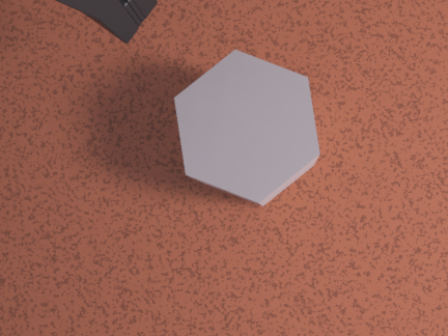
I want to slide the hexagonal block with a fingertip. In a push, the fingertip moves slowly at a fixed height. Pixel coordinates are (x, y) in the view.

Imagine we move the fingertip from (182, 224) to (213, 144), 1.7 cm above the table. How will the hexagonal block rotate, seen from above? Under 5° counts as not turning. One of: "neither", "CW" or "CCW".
CW
